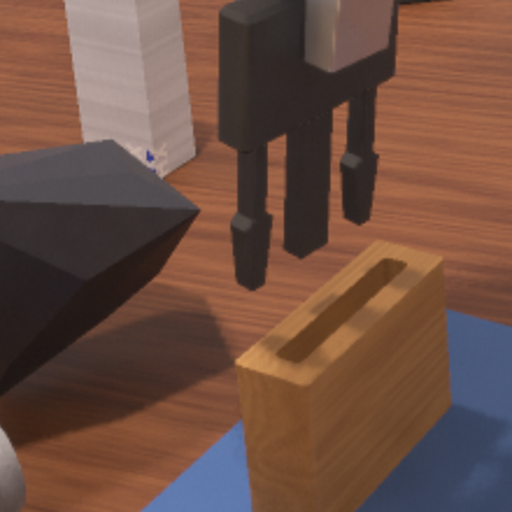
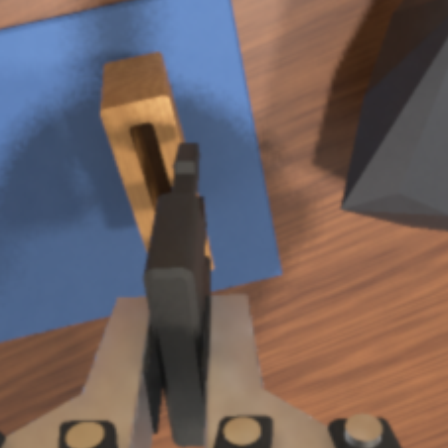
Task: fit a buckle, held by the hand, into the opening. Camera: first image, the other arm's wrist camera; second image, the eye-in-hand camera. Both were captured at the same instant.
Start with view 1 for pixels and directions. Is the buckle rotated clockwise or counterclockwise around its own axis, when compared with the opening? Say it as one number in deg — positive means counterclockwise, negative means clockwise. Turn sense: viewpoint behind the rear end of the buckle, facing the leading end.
-8
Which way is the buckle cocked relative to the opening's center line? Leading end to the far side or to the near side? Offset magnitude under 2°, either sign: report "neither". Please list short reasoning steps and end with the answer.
If it were straight, the buckle would be seen about 61° from end-on
It's seen about 56° from end-on
Its rear end leans 61 - 56 = 5° to the near side, so its leading end points to the far side
Answer: far side
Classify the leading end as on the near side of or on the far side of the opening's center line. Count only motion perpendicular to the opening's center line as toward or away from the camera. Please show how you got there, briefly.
View 1: leading end at [305, 249], opening at [344, 307]
View 2: leading end at [195, 209], opening at [162, 197]
Let g be the gap along the axis, d the offset away from view 1's camera, and s the offset to the right in view 1
s ≈ -5.8 mm
In view 1 it looks 10.2 mm out along the axis: 0.85 g + 0.52 d + 0.01 s = 10.2
In view 2 it looks 6.8 mm across the axis (right is positive): 0.73 d - 0.69 s = 6.8
Solving: g = 9.7 mm, d = 3.8 mm
Answer: far side
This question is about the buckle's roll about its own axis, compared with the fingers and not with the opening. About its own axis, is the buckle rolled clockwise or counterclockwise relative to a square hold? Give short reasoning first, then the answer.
Across its leading end, its midline runs from [296, 244] to [314, 253]
Square in the fingers, that would run from [296, 244] to [314, 254]
So it's rolled about 2° counterclockwise
Answer: counterclockwise
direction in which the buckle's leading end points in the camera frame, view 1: [-0.04, 0.93, 0.38]
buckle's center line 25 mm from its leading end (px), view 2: [190, 276]
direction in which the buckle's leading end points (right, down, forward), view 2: [-0.05, -0.65, 0.76]
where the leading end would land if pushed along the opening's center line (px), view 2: [192, 189]
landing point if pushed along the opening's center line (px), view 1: [309, 298]
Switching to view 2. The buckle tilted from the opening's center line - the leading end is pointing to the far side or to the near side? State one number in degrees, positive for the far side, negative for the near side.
-1
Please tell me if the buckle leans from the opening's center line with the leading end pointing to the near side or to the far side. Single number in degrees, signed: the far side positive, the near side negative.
-1
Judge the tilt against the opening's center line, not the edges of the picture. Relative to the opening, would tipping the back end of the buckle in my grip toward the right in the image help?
Yes
